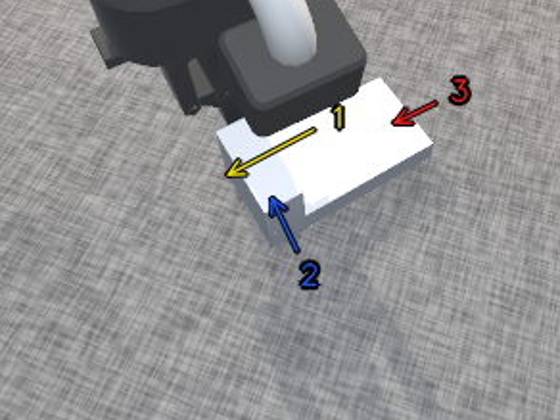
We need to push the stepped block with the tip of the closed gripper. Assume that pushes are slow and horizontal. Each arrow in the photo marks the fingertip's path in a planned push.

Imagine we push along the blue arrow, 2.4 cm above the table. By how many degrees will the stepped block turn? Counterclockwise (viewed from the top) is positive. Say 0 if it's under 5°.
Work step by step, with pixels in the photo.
The push goes from [297, 251] to [272, 198].
In the photo, it goes mostly up.
The center of mass is at [311, 161]. Projected to the push's height, it's at [310, 148].
The push's line passes left of the center of mass.
Pushing up, left of the center of mass, turns it clockwise.
Answer: -19
